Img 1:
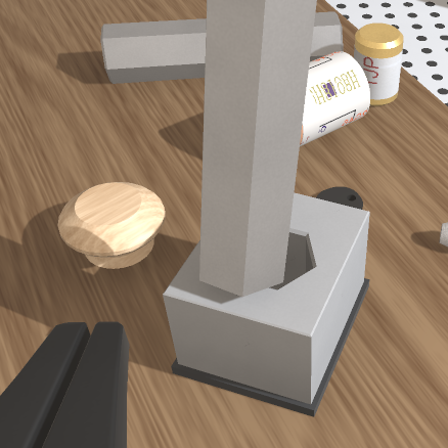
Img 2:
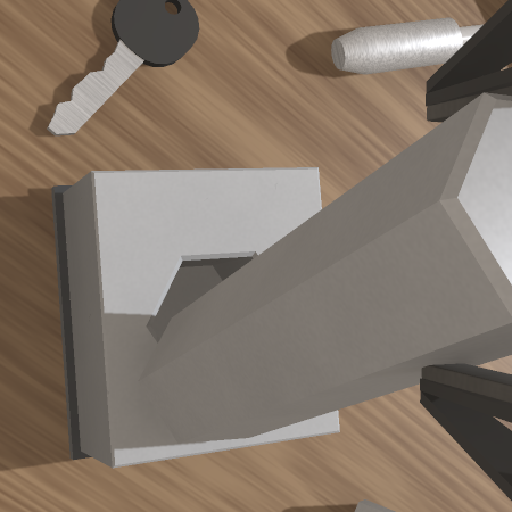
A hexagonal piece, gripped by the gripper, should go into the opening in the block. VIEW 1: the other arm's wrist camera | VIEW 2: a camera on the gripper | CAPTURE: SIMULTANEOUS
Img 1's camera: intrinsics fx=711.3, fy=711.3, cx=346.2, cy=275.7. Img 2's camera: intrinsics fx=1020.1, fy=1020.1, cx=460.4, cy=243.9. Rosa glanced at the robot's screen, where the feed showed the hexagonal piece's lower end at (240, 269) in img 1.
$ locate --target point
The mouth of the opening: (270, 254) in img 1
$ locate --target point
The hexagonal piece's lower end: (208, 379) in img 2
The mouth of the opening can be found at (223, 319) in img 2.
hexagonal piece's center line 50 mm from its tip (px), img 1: (251, 121)
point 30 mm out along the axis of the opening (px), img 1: (266, 181)
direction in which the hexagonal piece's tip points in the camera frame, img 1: [-0.15, 0.78, 0.61]
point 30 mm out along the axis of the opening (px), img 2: (272, 316)
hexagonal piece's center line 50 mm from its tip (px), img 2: (305, 330)
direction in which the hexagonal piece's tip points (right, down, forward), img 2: [-0.52, 0.26, 0.81]
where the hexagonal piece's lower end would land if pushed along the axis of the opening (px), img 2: (205, 378)
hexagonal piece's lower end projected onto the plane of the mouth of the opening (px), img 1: (241, 275)
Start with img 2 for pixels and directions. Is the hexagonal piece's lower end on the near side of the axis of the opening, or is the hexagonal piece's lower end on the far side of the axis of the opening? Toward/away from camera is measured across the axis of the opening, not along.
near side
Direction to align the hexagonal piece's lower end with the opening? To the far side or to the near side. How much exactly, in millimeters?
far side, 3 mm
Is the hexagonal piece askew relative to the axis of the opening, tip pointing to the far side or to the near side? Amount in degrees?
near side, 1.7°
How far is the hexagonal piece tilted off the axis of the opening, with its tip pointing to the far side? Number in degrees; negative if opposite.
-1.7
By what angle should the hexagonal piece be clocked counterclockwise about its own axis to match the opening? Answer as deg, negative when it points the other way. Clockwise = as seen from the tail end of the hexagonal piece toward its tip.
4.1
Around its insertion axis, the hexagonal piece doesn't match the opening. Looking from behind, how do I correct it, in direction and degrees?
Counter-clockwise by 4.1°
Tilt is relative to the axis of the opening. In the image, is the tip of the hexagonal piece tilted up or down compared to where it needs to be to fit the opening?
down
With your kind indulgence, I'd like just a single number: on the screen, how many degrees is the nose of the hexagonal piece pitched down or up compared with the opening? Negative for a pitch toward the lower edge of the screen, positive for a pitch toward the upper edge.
-10.9°
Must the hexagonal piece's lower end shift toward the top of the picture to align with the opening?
yes
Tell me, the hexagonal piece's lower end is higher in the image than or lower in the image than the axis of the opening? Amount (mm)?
lower, 12 mm
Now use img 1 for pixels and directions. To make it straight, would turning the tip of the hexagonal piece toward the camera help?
No
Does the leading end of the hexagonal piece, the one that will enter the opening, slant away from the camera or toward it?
toward
